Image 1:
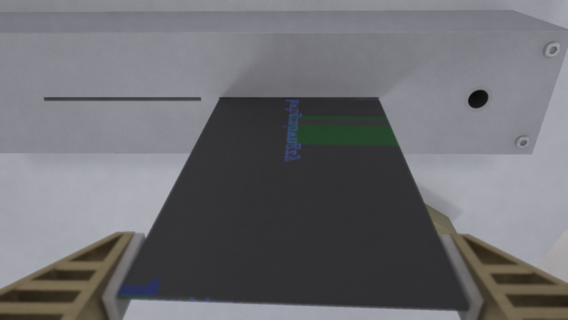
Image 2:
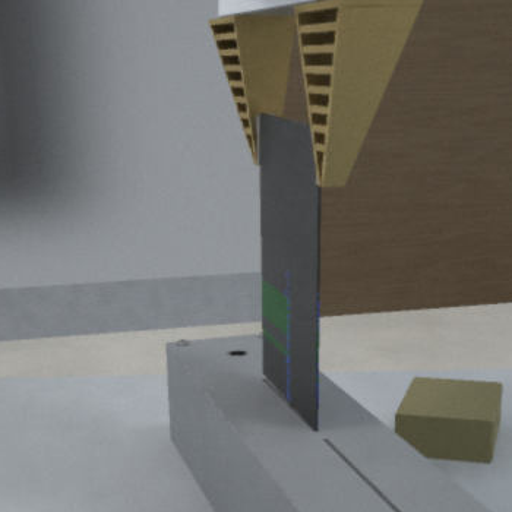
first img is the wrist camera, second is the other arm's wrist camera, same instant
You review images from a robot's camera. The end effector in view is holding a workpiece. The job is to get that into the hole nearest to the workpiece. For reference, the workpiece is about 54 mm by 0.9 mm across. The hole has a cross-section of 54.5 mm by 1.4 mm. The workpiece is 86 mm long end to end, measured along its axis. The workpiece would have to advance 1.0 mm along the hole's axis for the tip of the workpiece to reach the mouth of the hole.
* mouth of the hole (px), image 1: [298, 99]
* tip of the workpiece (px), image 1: [298, 100]
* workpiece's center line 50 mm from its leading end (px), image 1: [295, 178]
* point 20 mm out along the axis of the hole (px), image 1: [299, 123]
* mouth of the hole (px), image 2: [288, 403]
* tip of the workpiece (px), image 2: [288, 400]
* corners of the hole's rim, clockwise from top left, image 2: [262, 379], [266, 379], [318, 430], [313, 430]
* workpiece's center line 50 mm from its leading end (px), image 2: [288, 243]
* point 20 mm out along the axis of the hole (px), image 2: [287, 342]
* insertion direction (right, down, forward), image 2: [0.02, 0.95, 0.31]
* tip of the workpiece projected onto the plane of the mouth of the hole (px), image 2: [288, 403]
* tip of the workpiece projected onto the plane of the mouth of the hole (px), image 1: [298, 99]
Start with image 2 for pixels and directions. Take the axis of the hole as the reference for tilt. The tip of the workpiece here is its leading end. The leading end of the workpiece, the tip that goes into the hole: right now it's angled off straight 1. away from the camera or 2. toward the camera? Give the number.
1
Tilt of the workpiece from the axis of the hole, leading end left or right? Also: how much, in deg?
left, 1°
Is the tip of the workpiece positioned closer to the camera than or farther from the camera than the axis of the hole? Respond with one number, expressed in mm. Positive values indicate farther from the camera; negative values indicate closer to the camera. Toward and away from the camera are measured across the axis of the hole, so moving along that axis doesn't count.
0
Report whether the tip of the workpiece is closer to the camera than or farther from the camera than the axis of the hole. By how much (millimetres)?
0 mm
